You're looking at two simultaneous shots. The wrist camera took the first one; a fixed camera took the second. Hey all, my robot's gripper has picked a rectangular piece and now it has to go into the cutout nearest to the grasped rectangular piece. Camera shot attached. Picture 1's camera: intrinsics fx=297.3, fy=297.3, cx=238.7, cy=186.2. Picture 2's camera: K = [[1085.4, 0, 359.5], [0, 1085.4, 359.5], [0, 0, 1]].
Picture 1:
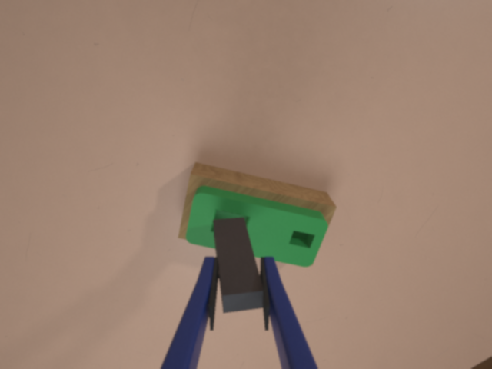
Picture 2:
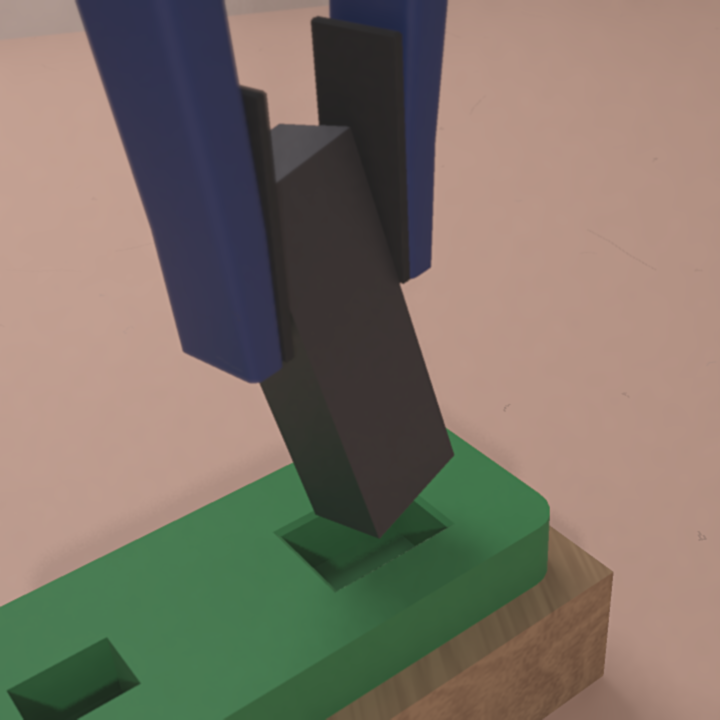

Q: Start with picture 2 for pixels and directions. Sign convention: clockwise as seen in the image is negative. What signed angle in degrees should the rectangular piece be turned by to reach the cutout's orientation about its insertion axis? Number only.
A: -14

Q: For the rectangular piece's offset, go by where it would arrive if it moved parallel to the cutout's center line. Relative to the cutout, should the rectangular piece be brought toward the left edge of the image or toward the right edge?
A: It should be brought toward the left edge.

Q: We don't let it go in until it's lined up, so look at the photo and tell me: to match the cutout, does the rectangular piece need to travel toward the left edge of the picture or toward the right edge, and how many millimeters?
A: Toward the left edge, 4.4 mm

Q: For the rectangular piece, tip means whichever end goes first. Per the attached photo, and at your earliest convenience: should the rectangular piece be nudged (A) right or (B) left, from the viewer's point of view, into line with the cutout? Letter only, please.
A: B

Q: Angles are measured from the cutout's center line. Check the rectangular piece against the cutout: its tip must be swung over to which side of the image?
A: Left

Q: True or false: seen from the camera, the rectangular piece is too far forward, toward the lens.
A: True
